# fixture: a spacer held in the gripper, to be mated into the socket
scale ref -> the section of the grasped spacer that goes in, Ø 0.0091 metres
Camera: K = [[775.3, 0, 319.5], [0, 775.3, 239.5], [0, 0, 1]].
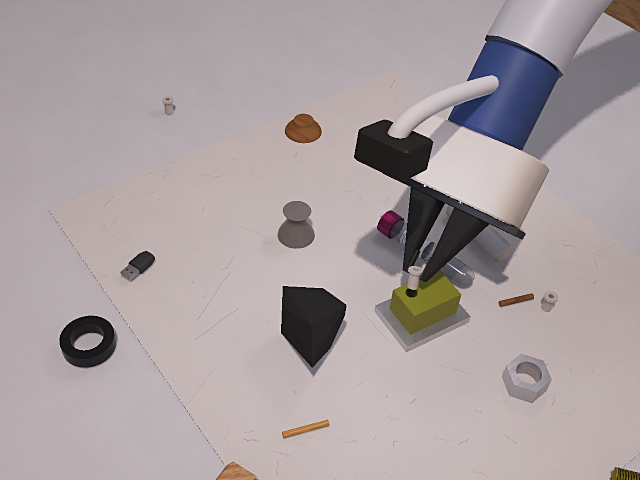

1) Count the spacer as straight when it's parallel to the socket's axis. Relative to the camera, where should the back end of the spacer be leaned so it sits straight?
Toward the camera
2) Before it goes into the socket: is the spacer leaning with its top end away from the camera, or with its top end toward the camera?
away
